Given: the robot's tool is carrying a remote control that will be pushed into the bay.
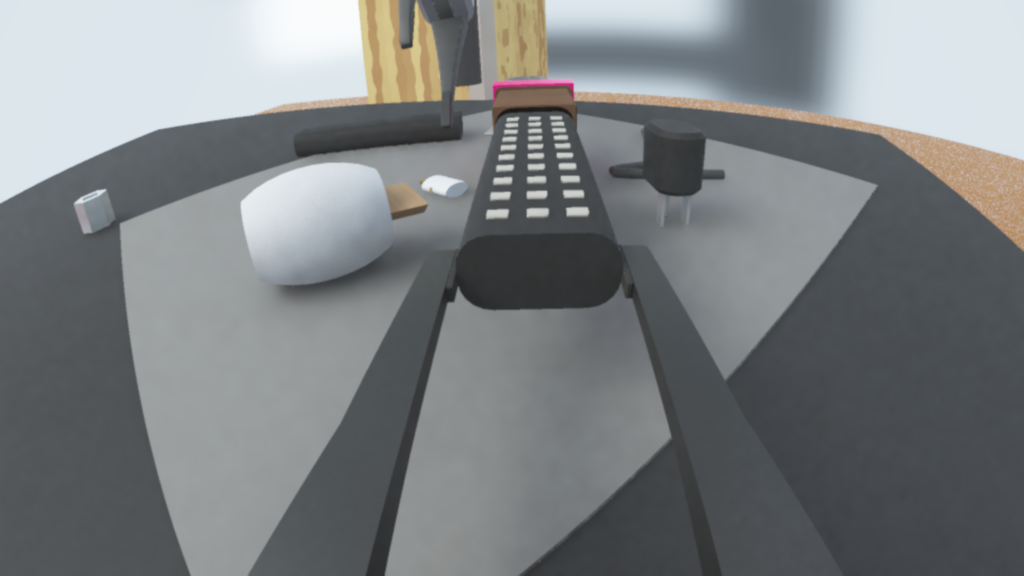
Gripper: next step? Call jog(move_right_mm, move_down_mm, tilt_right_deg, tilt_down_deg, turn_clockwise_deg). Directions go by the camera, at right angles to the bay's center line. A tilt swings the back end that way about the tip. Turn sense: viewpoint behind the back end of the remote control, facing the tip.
jog(0.1, 0.4, 0, 0, 0)
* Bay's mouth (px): [535, 127]
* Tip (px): [535, 132]
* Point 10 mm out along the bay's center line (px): [535, 132]
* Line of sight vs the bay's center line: 12.2°
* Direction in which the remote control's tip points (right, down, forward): [0.03, -0.51, 0.86]
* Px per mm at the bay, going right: 2.0
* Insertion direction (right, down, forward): [0.03, -0.51, 0.86]
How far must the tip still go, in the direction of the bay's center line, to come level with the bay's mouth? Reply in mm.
Can't tell exactly from nearly end-on: roughly 0 to 24 mm. A look from the side would help.
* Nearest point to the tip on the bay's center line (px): [535, 133]
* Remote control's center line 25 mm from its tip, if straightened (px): [535, 145]
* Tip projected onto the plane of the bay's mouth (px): [534, 126]
